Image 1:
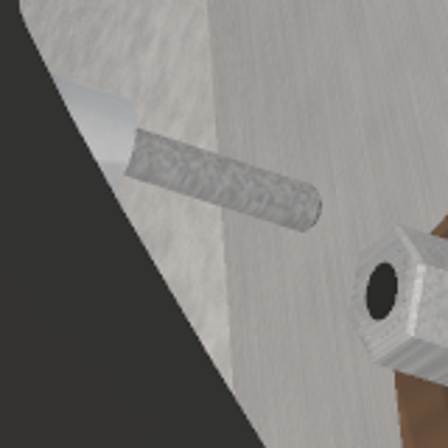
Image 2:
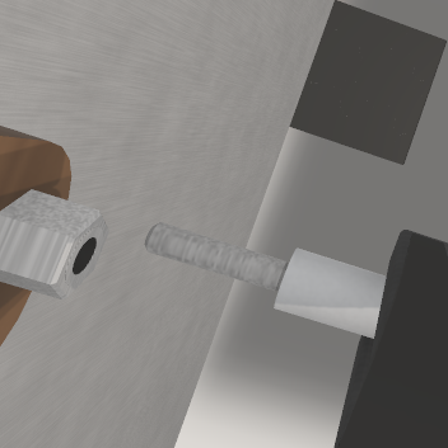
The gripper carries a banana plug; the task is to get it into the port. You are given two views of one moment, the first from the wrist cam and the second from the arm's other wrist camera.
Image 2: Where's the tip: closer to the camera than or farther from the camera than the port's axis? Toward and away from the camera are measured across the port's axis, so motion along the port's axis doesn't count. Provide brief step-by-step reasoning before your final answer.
Image 2: tip at [150, 235], port at [84, 255]
Image 1: tip at [312, 210], port at [381, 291]
Let g be the gap along the axis, d the offset away from image 2's camera, and s the offset downward in image 2
s ≈ -4.4 mm
In image 2 it looks 5.8 mm out along the axis: 0.94 g + 0.35 d + 0.01 s = 5.8
In image 1 it looks -4.6 mm across the axis (down is positive): -0.94 d - 0.33 s = -4.6
Solving: g = 3.8 mm, d = 6.4 mm
So: Farther
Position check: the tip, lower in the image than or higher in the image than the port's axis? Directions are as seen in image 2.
Higher
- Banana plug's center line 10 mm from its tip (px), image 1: [204, 175]
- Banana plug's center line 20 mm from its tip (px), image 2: [300, 282]
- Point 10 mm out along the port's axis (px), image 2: [170, 281]
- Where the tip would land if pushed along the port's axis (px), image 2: [120, 226]
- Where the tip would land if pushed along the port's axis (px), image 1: [353, 223]
